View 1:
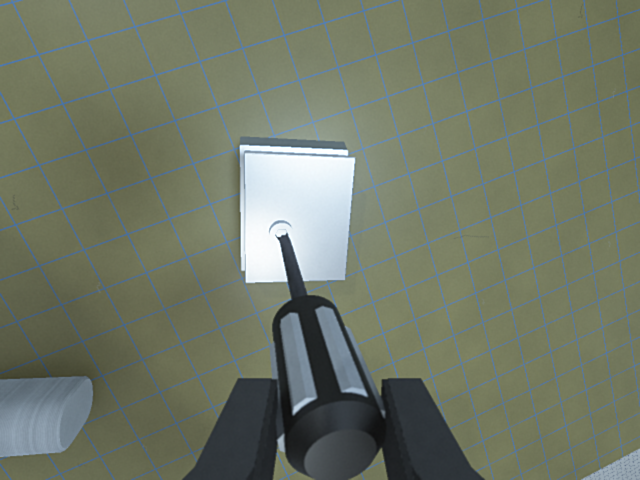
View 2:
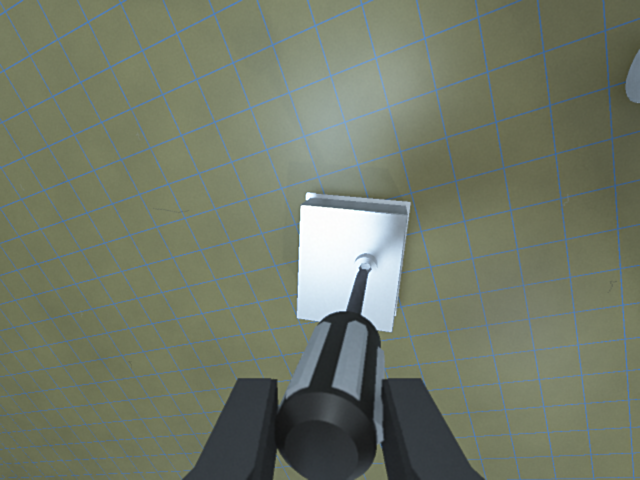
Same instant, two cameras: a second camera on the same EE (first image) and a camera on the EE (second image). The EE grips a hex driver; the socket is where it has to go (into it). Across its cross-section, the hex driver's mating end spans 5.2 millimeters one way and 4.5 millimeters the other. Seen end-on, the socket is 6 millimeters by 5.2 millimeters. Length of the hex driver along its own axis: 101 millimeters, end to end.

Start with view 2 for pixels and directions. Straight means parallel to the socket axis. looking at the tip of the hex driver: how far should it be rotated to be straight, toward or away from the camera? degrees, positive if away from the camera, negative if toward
-4.3°
